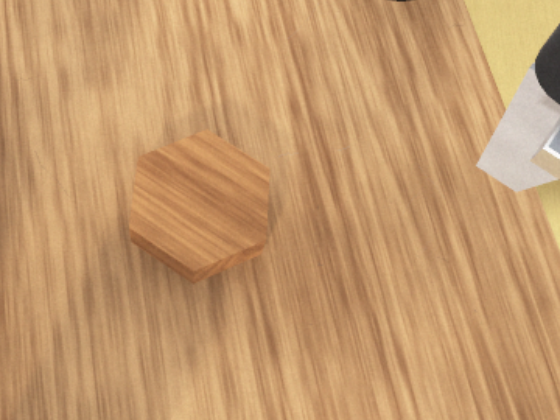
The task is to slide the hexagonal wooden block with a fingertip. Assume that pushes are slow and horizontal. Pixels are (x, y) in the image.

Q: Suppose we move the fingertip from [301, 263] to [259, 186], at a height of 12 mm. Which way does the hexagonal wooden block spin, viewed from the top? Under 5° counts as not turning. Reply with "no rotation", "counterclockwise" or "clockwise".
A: counterclockwise
